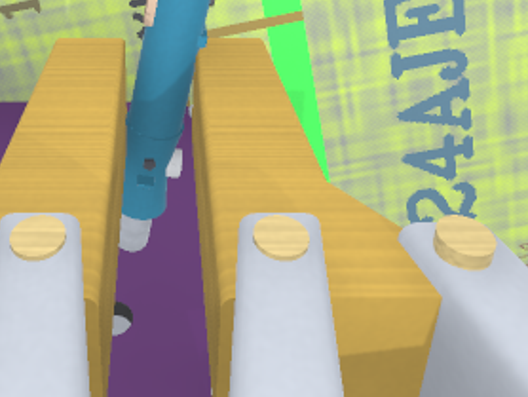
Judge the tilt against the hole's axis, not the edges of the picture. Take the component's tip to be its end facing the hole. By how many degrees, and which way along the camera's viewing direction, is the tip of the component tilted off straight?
2° away from the camera
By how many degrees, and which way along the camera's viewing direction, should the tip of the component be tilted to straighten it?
2° toward the camera
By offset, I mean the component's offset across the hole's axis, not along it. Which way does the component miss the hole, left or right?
right
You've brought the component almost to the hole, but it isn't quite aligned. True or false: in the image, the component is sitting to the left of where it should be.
False
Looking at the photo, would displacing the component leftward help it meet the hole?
Yes
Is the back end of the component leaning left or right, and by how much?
Right, 10°
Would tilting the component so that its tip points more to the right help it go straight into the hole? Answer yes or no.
yes
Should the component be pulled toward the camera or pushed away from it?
pulled
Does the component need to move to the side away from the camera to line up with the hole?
No
